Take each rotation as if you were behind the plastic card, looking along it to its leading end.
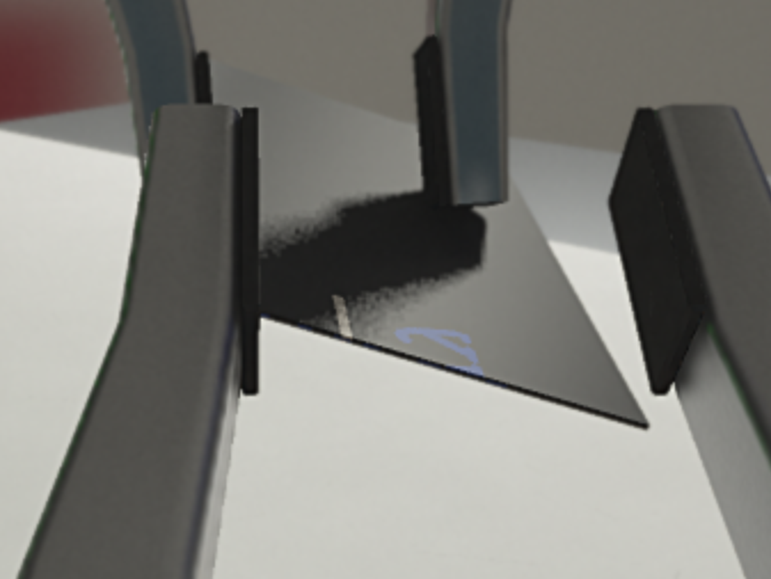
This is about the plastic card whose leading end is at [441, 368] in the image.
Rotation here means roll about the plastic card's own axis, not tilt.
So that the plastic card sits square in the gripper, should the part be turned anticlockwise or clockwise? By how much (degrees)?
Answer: clockwise, 23°
